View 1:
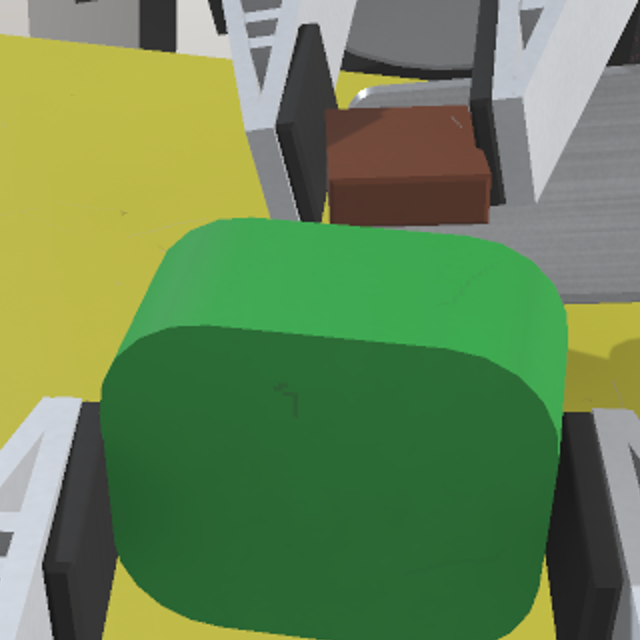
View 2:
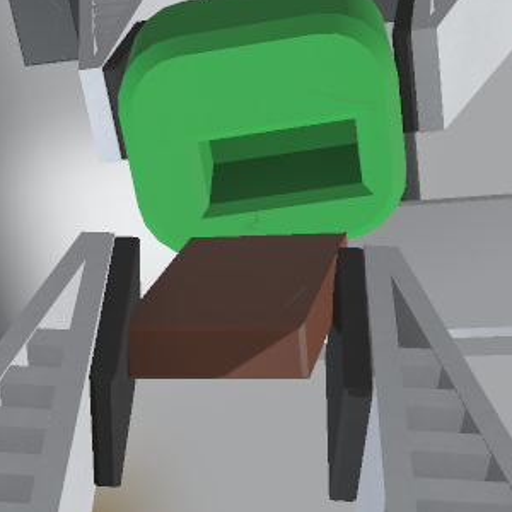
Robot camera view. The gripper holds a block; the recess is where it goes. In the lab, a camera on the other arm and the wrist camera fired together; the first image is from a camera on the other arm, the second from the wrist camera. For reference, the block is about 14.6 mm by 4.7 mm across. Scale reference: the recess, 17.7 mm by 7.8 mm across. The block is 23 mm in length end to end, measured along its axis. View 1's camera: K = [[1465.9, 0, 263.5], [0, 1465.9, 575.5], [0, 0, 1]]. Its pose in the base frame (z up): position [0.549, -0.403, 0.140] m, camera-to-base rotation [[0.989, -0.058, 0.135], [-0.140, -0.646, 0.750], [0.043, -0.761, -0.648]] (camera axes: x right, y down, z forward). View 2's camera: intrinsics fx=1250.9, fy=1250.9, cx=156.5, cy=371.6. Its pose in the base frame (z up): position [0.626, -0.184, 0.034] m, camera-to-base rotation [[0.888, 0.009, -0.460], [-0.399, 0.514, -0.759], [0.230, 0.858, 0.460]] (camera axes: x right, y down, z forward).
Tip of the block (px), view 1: (409, 203)
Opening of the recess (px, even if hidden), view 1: (378, 348)
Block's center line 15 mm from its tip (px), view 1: (399, 151)
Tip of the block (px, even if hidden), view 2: (270, 257)
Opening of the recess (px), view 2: (280, 166)
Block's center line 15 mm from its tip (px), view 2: (234, 316)
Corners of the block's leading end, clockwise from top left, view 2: (196, 240), (342, 235), (345, 275), (201, 278)
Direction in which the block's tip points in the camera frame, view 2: [0.28, -0.40, 0.87]
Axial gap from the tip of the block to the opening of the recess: 27.8 mm
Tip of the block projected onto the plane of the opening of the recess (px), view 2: (269, 146)
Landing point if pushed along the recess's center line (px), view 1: (366, 374)
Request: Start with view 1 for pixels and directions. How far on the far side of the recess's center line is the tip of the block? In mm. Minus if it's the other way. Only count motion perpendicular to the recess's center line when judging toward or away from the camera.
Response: +2.6
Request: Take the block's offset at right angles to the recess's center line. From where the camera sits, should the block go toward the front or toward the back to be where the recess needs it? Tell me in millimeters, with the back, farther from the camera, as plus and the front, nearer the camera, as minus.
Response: -2.6 mm
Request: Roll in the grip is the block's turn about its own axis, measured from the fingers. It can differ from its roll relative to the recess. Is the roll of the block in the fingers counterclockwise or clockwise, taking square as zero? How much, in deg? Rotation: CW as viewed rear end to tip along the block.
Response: 9° counterclockwise
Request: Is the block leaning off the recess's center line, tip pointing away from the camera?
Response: No
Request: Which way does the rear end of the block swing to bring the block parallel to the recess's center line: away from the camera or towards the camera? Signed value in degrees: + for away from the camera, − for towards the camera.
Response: -10
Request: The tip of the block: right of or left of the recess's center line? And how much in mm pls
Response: 0.4 mm left
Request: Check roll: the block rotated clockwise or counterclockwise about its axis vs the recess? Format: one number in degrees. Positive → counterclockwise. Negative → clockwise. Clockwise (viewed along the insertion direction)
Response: -2
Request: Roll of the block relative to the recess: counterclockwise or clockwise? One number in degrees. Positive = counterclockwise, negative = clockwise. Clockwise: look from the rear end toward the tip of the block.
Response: -2
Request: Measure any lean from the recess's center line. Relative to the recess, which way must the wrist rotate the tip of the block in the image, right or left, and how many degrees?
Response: Left, 9 degrees
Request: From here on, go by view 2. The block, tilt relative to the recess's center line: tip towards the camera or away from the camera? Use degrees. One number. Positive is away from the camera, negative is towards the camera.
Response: +7
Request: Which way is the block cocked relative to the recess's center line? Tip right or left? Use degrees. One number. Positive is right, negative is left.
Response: +11
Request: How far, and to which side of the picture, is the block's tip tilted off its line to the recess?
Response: 11° to the right
